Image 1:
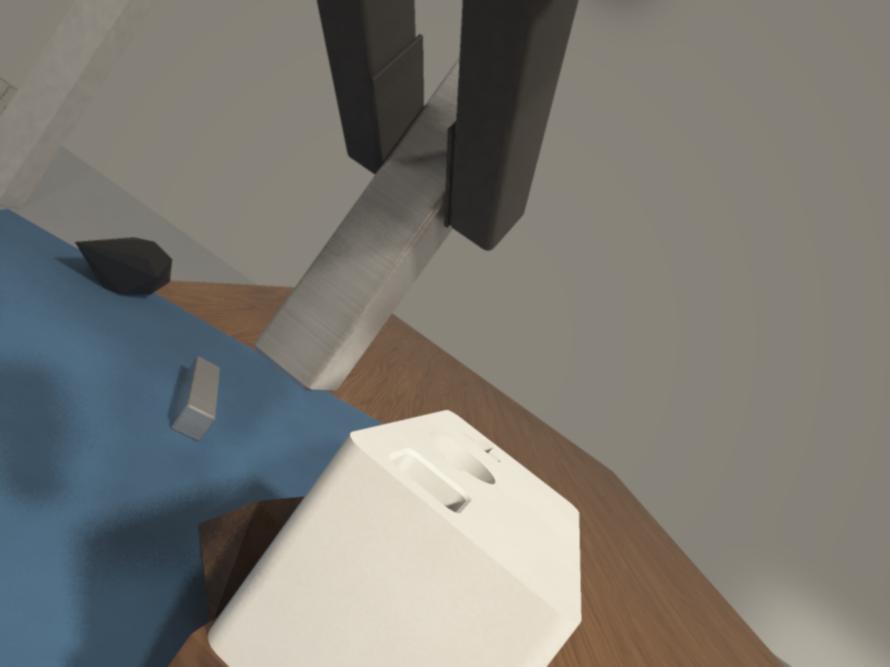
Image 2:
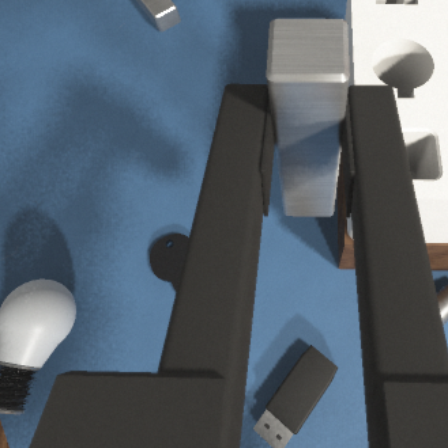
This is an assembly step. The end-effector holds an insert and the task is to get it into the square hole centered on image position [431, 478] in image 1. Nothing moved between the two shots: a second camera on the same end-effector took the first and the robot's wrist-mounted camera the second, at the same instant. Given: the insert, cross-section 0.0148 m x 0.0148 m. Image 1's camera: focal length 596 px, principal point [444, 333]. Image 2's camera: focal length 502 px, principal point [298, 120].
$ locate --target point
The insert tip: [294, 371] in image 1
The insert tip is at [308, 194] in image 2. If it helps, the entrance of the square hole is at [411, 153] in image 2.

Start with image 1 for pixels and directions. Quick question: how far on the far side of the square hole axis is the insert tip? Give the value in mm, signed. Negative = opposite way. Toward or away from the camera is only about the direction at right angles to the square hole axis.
-7.3
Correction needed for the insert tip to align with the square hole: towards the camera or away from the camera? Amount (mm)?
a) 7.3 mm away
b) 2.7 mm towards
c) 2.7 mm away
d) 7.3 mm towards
a
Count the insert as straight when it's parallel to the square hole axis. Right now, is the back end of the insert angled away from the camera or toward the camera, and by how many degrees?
Away from the camera, 2 degrees
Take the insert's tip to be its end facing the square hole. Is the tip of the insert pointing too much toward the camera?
Yes
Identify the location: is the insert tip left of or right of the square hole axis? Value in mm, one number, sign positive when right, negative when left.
-35.7
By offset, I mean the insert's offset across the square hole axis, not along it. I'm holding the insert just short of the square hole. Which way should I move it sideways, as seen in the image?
Right.
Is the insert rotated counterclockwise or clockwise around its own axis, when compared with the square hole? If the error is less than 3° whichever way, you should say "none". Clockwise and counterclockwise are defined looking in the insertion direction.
none
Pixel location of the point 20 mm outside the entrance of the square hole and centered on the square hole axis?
[486, 403]
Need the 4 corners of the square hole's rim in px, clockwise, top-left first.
[389, 458], [411, 449], [469, 496], [454, 512]
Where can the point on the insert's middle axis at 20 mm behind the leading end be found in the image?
[352, 290]
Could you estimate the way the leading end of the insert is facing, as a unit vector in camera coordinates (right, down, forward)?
[-0.59, 0.81, 0.03]
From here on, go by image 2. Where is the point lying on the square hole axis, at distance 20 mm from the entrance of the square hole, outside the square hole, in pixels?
[424, 124]
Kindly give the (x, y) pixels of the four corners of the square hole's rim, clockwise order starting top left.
[383, 130], [435, 130], [441, 178], [386, 177]
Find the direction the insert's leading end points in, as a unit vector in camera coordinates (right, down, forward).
[0.02, 0.51, 0.86]
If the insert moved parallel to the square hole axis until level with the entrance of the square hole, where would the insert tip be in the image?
[308, 198]
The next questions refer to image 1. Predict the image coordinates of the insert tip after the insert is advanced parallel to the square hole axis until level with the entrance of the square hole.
[284, 386]
